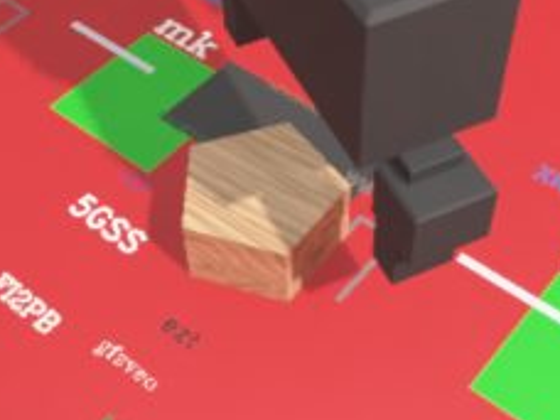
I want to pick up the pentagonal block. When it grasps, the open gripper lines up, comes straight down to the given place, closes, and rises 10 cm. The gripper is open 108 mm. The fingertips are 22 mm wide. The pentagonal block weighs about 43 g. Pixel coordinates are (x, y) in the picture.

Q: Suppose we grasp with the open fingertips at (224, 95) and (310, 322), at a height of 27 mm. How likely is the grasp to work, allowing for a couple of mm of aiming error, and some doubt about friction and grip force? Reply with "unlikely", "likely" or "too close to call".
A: too close to call
